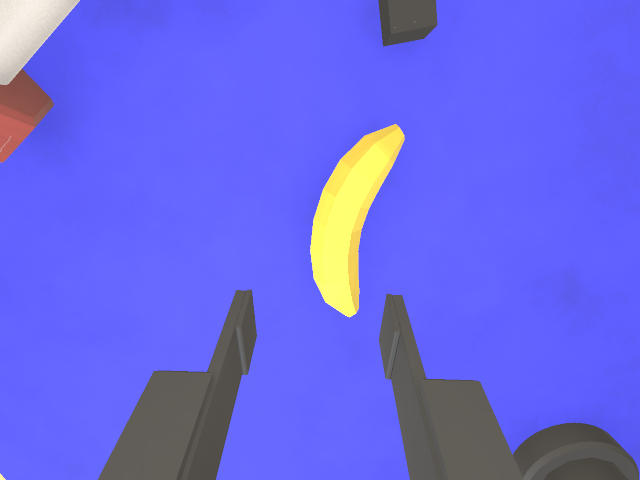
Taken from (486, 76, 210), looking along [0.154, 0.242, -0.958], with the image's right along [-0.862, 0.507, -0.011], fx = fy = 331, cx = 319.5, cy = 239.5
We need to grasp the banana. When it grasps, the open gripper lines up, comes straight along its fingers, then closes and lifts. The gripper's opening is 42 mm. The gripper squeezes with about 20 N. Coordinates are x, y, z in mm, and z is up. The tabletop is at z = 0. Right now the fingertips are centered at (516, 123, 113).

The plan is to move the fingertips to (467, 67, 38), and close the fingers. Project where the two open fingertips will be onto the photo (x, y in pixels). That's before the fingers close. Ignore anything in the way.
(304, 101) and (391, 103)

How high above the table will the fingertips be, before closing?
38 mm

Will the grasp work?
No
